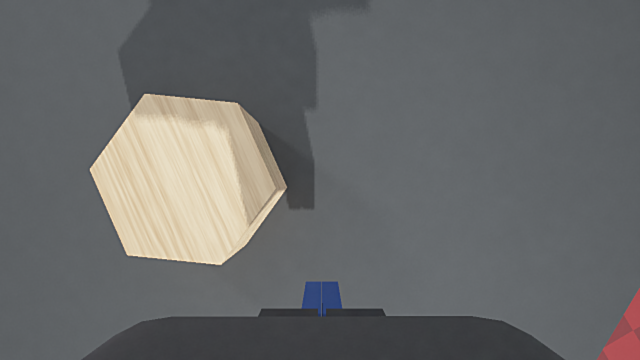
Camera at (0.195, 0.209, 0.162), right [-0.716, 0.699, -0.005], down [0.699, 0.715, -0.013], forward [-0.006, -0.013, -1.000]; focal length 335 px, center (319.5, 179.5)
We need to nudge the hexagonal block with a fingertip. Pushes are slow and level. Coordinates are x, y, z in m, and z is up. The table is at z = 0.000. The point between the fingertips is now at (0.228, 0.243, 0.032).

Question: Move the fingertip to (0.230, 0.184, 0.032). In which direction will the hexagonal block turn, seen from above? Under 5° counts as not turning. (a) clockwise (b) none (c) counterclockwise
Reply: b

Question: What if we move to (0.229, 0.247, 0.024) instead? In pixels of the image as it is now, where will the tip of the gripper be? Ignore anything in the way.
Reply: (325, 309)

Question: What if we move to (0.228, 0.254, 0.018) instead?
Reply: (339, 314)

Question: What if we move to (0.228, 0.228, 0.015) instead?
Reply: (297, 268)

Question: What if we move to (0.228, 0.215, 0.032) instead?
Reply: (270, 255)

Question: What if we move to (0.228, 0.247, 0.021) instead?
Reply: (327, 304)

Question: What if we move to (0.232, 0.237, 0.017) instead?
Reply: (305, 291)
